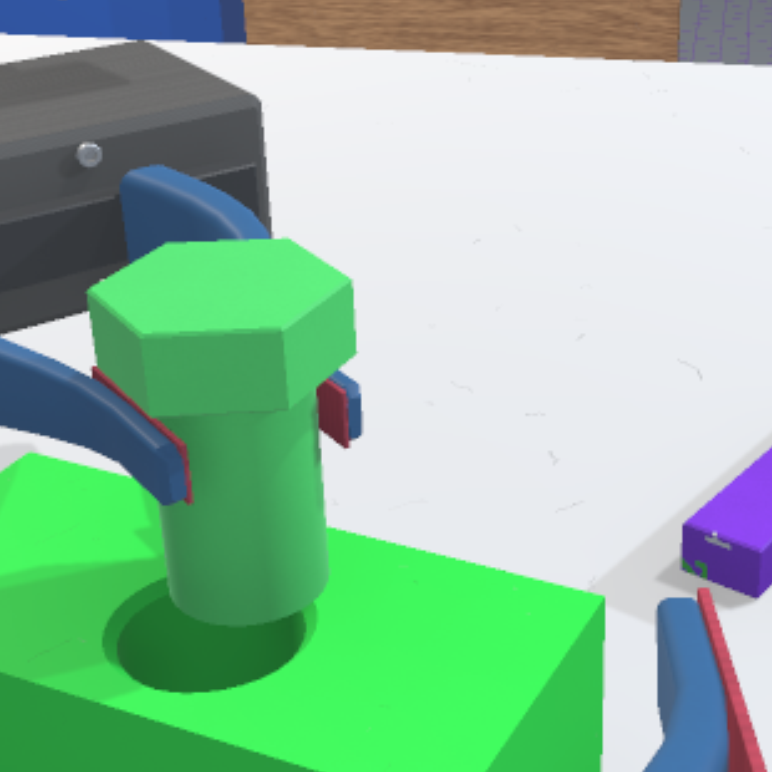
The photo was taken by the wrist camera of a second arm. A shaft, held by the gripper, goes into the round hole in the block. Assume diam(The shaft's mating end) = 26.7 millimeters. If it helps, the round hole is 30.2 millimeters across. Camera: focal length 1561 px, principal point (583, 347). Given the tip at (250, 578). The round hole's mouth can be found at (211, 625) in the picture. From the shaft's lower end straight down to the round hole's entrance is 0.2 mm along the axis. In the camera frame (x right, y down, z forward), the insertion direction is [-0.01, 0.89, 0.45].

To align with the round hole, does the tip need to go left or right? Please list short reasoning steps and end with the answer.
Tip at (250, 578), round hole at (211, 625)
Gap along the axis ≈ 0.2 mm
Pushed straight in, it lands at (250, 579)
Its miss has a component of 43.6 px right
Scale that way ≈ 6.2 px/mm
Offset = 43.6 / 6.2 = 7.0 mm
Answer: left

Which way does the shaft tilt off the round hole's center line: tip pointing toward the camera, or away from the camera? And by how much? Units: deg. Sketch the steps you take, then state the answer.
Tip at (250, 578)
50 mm back along its center line: (223, 311)
If it were straight, that would be at (223, 311)
The difference has a component of 0.0 px toward the camera
At about 2.69 px/mm, that's 0.0 / 2.69 = 0.0 mm
Its back end leans asin(0.0 / 50) = 0° that way
Answer: 0 degrees

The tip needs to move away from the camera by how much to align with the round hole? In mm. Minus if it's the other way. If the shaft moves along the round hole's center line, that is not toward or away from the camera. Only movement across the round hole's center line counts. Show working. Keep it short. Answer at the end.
Tip at (250, 578), round hole at (211, 625)
Gap along the axis ≈ 0.2 mm
Pushed straight in, it lands at (250, 579)
Its miss has a component of 40.4 px away from the camera
Scale that way ≈ 3.48 px/mm
Offset = 40.4 / 3.48 = 11.6 mm
Answer: -11.6
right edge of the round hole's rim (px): (304, 612)
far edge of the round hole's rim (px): (206, 573)
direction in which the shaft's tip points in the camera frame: [-0.01, 0.89, 0.45]
